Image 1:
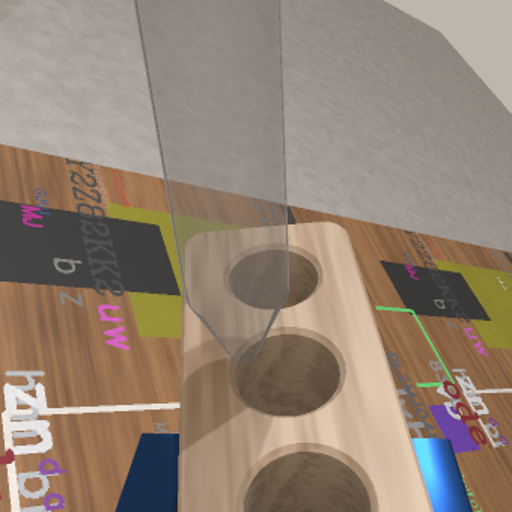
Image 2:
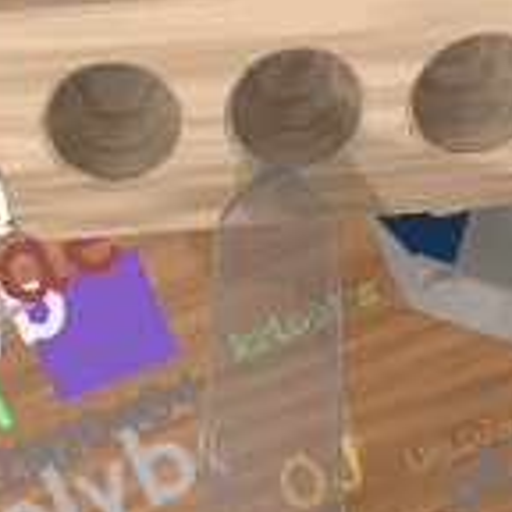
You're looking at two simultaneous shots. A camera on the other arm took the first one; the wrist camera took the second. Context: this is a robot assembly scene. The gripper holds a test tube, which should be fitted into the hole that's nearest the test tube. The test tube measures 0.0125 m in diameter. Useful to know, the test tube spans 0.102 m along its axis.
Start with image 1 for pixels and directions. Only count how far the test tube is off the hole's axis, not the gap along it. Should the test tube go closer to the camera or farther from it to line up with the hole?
Closer
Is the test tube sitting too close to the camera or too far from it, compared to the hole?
Too far
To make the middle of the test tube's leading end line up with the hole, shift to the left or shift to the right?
Right
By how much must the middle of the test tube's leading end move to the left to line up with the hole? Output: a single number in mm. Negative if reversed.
-5.5
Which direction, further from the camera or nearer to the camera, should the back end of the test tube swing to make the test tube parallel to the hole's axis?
Nearer
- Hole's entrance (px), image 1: [287, 369]
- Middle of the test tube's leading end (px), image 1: [243, 356]
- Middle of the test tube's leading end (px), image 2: [278, 167]
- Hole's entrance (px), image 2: [297, 114]
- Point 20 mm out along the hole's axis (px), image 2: [317, 246]
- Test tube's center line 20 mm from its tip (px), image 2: [276, 298]
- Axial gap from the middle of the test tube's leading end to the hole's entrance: 0.9 mm
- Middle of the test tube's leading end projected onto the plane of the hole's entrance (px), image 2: [278, 161]
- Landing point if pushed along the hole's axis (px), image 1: [244, 361]
